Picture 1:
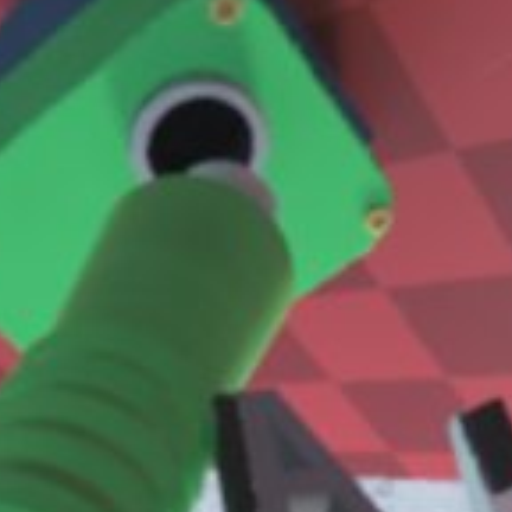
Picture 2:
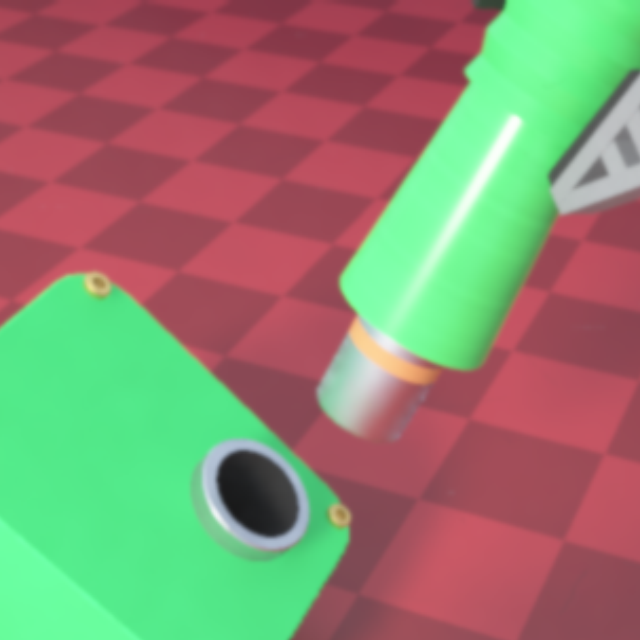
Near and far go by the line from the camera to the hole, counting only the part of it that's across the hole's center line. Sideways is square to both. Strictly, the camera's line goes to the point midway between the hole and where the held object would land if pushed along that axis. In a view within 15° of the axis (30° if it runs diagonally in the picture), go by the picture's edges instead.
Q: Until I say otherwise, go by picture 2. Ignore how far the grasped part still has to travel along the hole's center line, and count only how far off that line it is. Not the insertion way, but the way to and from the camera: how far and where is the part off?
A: 3 mm too far from the camera
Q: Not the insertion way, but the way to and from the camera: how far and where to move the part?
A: 3 mm closer to the camera
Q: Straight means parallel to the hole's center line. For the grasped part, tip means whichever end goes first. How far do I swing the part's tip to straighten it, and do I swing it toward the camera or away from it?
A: 14°, away from the camera
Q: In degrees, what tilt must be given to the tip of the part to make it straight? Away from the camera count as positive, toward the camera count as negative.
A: +14°
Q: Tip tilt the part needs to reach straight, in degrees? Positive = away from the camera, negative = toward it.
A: +14°
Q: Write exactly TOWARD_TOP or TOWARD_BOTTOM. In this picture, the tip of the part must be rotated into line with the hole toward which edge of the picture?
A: TOWARD_TOP
